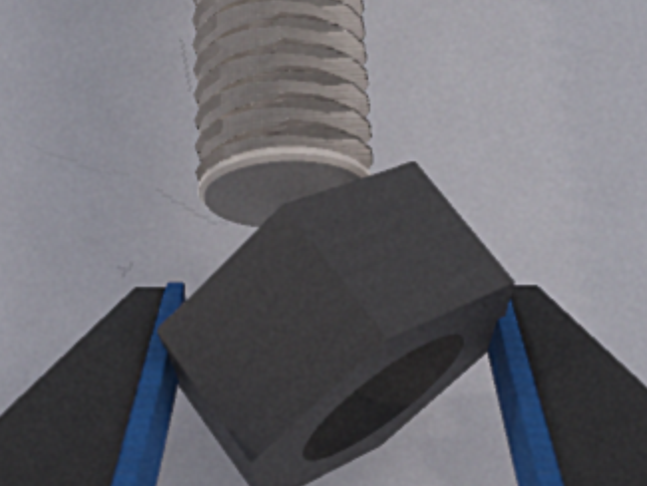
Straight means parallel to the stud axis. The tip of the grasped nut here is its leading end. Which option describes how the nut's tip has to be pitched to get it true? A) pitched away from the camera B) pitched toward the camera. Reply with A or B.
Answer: B
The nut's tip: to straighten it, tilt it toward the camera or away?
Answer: Toward, by 3°.
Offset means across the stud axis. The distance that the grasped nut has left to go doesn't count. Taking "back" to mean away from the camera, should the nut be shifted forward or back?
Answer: forward
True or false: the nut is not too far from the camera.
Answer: False
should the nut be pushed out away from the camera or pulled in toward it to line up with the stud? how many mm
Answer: pulled in toward the camera, 1 mm
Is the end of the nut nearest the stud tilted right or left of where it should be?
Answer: left
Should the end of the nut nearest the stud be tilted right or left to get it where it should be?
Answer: right
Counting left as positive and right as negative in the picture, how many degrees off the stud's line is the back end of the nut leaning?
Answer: -33°
